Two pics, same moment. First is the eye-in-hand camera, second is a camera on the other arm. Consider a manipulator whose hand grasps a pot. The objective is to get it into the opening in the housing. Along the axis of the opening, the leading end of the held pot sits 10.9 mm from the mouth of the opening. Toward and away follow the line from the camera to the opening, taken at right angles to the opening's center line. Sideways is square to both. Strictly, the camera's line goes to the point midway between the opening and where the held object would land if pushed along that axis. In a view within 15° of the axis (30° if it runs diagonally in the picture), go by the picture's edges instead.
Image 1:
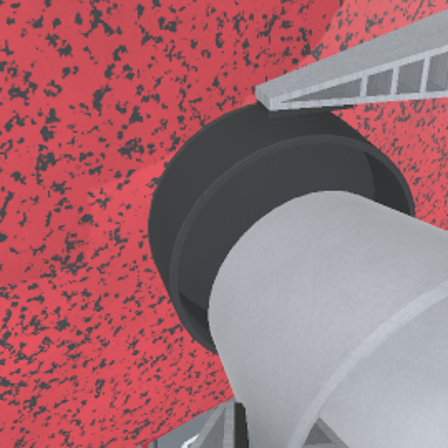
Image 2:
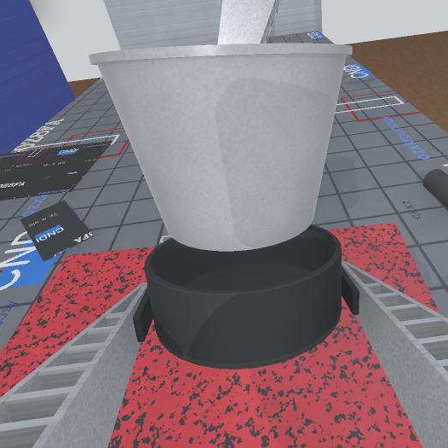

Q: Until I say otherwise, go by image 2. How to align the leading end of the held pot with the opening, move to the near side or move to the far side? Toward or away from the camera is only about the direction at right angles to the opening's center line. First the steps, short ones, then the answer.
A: Image 2: leading end at [241, 215], opening at [245, 246]
Image 1: leading end at [306, 288], opening at [301, 262]
Let g be the gap along the axis, d the offset away from image 2's camera, and s the offset to the right in image 2
s ≈ -0.3 mm
In image 2 it looks 11.3 mm out along the axis: 0.94 g + 0.35 d = 11.3
In image 1 it looks -2.9 mm across the axis (right is positive): -0.85 d + 0.53 s = -2.9
Solving: g = 10.8 mm, d = 3.2 mm
=> Near side
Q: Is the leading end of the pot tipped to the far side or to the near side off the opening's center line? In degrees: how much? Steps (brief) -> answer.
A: If it were straight, the pot would be seen about 74° from end-on
It's seen about 67° from end-on
Its tail end leans 74 - 67 = 7° to the near side, so its leading end points to the far side
=> Far side, 7 degrees
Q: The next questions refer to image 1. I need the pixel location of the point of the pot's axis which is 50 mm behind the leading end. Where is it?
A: [434, 418]
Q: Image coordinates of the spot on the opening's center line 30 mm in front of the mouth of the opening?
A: [352, 329]
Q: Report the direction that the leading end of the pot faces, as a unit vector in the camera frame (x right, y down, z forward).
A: [-0.52, -0.53, 0.67]
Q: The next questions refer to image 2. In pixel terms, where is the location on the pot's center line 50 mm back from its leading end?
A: [227, 66]
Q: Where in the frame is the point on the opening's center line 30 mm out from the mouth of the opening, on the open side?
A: [237, 164]
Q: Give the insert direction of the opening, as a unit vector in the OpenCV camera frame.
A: [0.05, 0.96, 0.28]
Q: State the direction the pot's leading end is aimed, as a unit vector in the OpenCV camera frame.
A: [0.04, 0.91, 0.40]
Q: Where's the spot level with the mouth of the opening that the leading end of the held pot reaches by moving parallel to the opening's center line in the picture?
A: [244, 243]
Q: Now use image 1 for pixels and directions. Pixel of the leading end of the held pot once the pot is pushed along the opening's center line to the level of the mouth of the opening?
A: [290, 265]
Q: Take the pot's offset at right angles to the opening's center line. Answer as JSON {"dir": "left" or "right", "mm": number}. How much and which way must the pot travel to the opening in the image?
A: {"dir": "right", "mm": 2.9}
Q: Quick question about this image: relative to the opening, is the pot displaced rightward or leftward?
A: It's displaced leftward.
